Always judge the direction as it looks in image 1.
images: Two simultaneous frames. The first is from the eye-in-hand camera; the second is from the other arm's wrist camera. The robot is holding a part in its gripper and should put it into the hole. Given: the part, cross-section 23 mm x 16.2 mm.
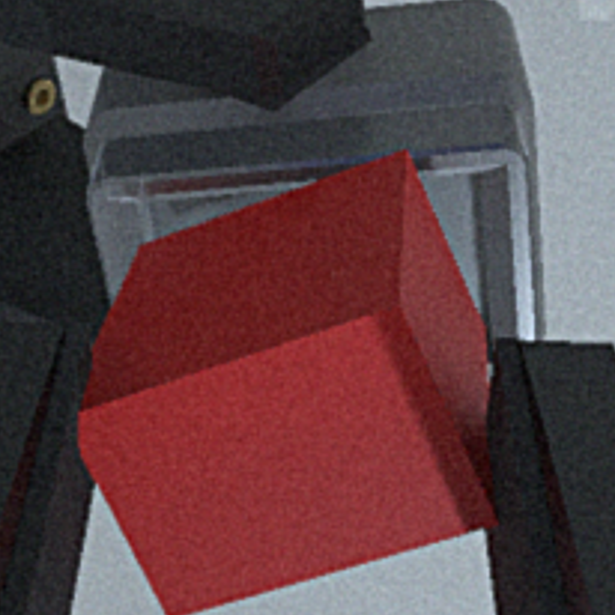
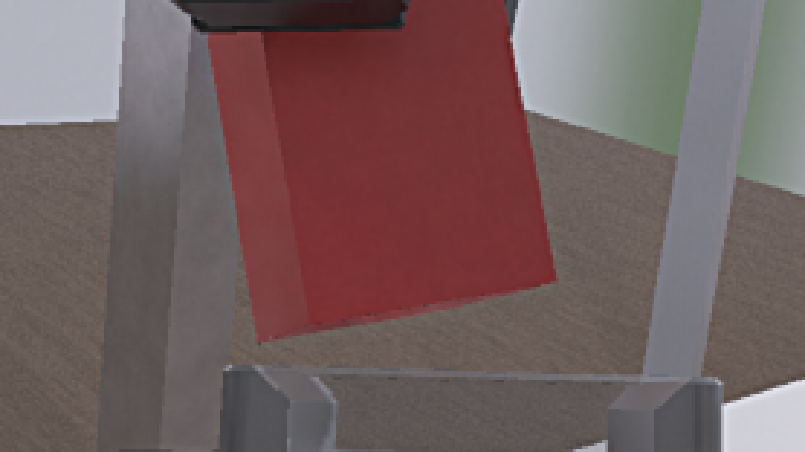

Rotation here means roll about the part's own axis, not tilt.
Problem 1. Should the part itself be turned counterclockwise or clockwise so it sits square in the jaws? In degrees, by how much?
Clockwise, 25°
